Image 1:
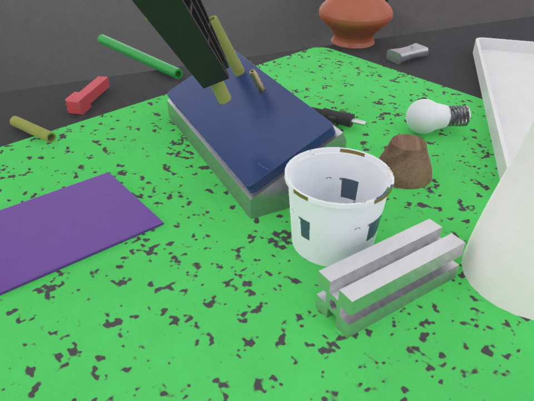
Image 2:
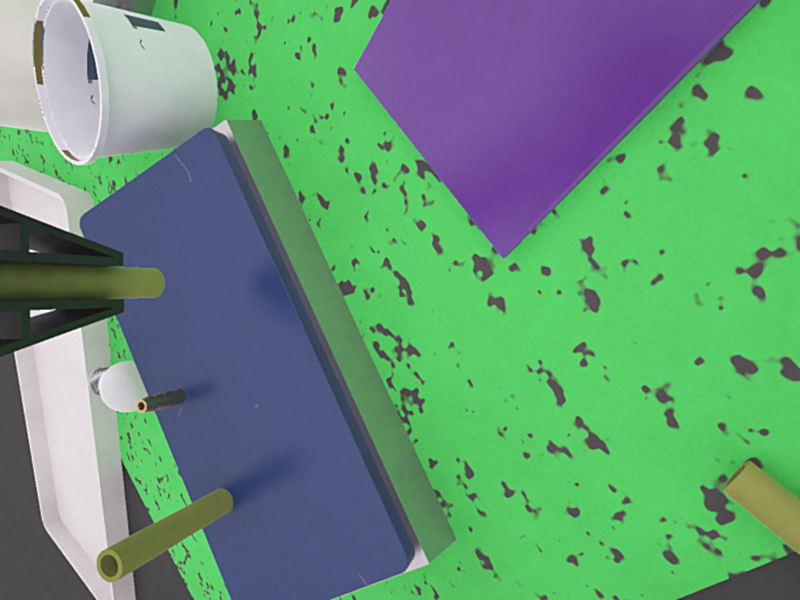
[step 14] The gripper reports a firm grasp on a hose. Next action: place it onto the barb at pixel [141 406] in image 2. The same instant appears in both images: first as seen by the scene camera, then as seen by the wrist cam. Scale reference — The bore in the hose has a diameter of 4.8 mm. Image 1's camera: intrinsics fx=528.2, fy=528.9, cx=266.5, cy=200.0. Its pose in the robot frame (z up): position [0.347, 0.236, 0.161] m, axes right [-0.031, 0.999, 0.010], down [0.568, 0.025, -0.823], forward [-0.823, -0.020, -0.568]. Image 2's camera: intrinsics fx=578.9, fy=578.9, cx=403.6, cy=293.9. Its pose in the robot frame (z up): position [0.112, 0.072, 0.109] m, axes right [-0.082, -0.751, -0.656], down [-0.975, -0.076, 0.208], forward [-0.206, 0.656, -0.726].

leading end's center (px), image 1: (225, 99)
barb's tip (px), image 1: (252, 71)
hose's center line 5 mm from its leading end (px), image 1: (221, 92)
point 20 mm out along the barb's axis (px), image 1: (237, 42)
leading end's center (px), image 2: (154, 283)
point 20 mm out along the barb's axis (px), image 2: (75, 423)
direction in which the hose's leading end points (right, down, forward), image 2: [0.38, -0.01, 0.93]
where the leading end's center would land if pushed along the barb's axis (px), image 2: (179, 283)
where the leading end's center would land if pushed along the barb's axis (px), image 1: (232, 112)

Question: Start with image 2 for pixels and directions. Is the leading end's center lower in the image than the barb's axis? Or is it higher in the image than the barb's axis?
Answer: higher

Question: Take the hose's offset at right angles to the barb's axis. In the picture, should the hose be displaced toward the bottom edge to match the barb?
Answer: Yes

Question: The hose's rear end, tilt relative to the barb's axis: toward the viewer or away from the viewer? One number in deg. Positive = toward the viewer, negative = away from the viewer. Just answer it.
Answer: -4

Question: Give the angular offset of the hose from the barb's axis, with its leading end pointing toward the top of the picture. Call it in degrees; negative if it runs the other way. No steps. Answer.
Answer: 0

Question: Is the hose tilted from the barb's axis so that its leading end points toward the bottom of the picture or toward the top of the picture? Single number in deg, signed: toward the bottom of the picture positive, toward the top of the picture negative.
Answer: 0

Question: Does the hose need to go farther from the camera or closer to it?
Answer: Farther from the camera, by 16.4 mm.

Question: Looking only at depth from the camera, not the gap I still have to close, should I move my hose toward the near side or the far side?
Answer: Toward the far side.
